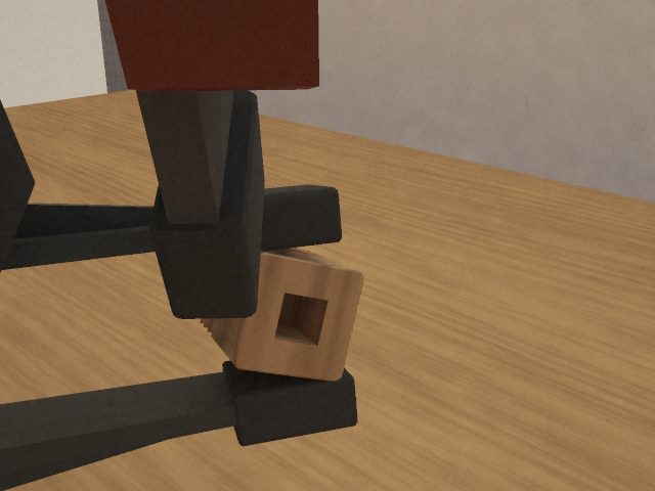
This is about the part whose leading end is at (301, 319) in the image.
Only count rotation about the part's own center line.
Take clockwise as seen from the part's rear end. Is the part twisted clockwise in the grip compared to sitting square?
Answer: No
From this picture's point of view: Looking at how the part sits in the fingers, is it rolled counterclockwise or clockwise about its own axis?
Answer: Clockwise
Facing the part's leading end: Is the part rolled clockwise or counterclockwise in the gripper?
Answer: Clockwise
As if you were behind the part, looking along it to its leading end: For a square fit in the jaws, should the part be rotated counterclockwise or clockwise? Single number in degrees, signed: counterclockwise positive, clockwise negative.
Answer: -18.5
